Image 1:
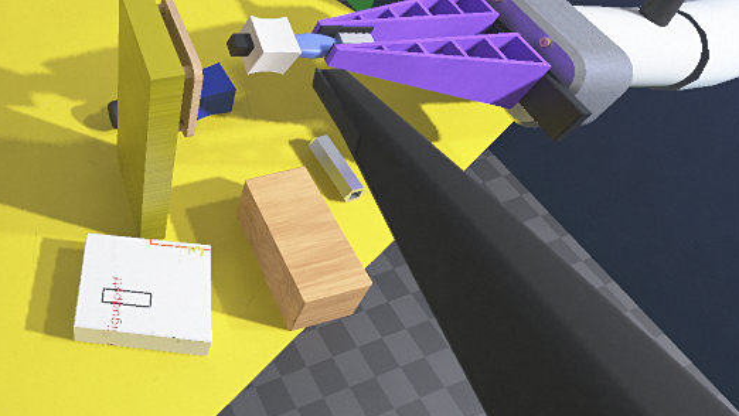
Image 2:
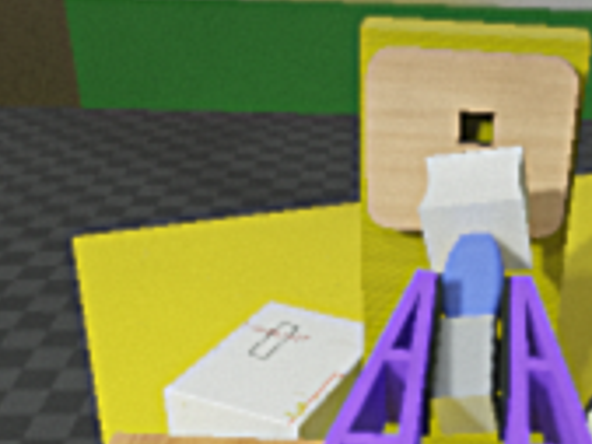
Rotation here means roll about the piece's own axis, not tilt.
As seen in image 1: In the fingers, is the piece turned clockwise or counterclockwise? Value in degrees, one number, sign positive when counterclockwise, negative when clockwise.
-11

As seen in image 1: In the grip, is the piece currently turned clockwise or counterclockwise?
Clockwise

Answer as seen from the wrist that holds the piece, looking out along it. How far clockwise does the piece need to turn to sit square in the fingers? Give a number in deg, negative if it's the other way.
+11

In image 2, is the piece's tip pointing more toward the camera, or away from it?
Away
